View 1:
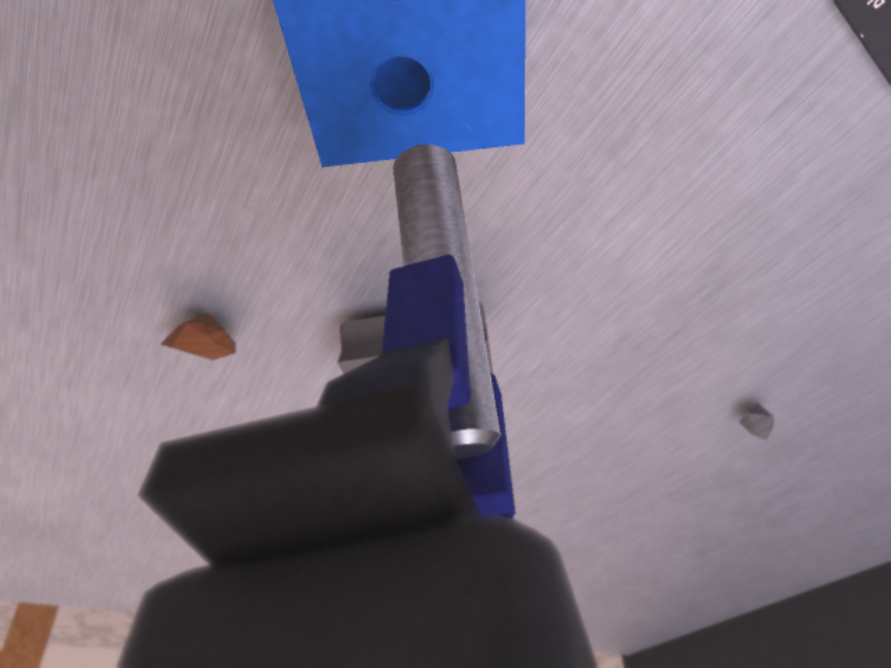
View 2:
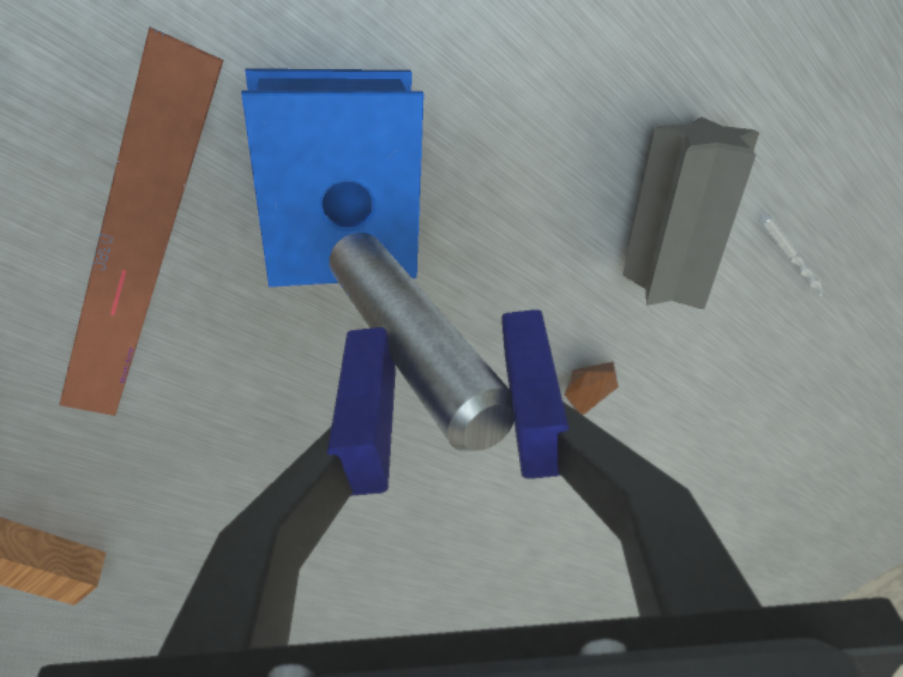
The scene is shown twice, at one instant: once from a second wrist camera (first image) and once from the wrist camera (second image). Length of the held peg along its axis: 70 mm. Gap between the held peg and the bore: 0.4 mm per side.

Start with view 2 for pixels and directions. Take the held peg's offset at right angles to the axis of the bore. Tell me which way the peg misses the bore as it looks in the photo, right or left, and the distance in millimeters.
Left, 0.7 millimeters
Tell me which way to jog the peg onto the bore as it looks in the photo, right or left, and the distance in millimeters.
Right, 0.7 millimeters
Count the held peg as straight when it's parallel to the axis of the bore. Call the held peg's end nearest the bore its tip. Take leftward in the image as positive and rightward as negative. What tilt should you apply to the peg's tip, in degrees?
-15°
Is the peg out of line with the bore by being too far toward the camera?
Yes
